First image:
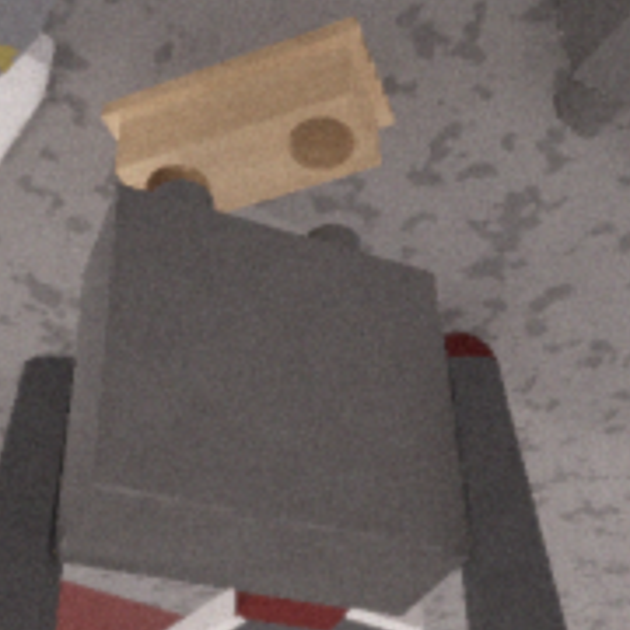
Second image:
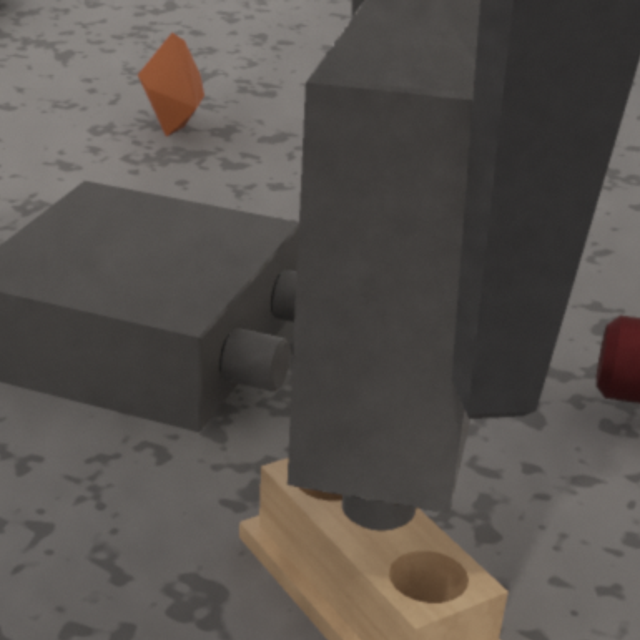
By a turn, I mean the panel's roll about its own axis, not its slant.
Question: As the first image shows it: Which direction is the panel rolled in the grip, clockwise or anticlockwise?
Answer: Clockwise
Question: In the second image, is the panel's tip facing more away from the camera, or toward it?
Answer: Away
